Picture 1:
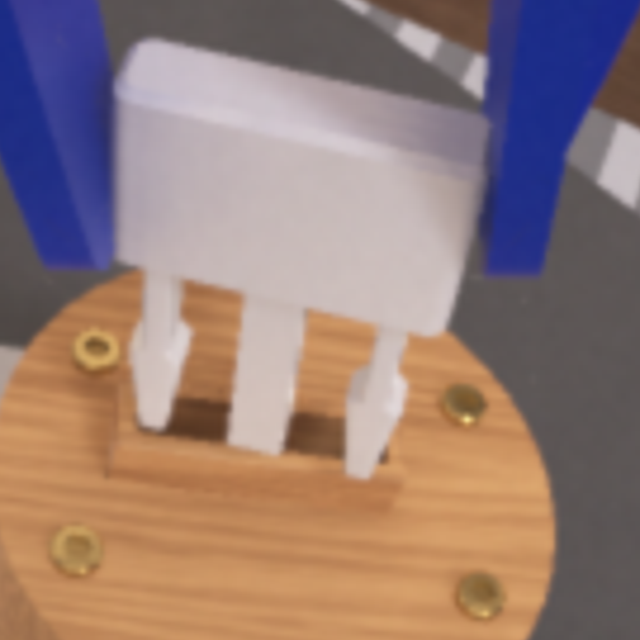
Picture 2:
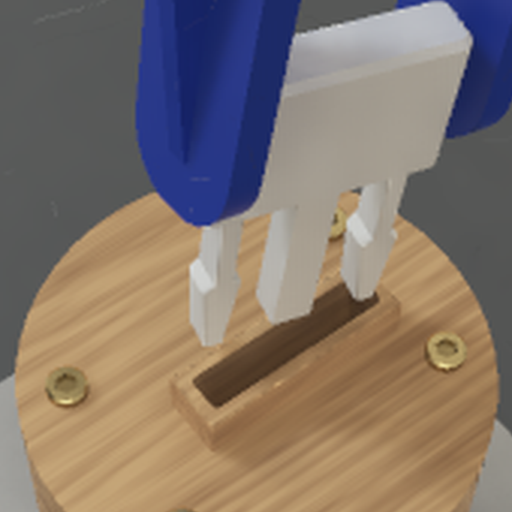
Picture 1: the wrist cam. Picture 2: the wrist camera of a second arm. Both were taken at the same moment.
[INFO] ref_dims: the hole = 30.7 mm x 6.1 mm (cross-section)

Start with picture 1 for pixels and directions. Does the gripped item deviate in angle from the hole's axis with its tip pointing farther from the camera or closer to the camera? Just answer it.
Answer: Farther
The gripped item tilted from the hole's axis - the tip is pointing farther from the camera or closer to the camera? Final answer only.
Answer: Farther
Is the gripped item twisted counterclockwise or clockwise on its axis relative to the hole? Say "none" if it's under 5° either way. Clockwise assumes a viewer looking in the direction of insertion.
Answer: Clockwise
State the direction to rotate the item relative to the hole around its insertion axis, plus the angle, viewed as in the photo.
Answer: counterclockwise, 13°
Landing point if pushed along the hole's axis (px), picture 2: x=281, y=319
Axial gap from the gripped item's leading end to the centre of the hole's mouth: 4 mm
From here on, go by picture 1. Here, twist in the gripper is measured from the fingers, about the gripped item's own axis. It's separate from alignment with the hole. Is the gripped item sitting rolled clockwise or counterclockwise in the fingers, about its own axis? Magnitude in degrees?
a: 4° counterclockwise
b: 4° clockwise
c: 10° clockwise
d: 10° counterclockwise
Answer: c
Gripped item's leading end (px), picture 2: x=282, y=306
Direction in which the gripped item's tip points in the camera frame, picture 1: [-0.14, 0.66, 0.74]
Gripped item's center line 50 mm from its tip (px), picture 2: x=337, y=61
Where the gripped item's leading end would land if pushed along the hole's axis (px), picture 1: x=252, y=449
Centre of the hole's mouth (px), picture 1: x=264, y=428
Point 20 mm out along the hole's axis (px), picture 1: x=304, y=326
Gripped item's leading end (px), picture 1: x=258, y=432
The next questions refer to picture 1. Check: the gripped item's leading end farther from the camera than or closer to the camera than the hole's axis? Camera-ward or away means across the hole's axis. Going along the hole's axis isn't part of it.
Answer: Closer
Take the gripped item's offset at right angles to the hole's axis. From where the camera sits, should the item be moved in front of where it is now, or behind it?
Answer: behind
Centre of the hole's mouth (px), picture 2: x=287, y=339
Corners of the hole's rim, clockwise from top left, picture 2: x=189, y=380, x=357, y=272, x=382, y=300, x=215, y=410
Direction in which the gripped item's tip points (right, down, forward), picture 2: [-0.14, 0.52, 0.84]
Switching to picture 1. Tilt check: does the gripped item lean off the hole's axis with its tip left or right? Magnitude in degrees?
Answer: Right, 7°
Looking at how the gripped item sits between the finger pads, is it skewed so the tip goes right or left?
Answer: Left
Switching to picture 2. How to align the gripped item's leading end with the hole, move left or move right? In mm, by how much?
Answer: Right, 1 mm
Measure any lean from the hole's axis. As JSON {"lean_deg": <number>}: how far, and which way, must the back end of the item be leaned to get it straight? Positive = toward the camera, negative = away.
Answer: {"lean_deg": 5}
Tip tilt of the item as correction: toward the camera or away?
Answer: As correction, the tip should be tilted 5° away from the camera.
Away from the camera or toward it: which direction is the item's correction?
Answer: Toward the camera.
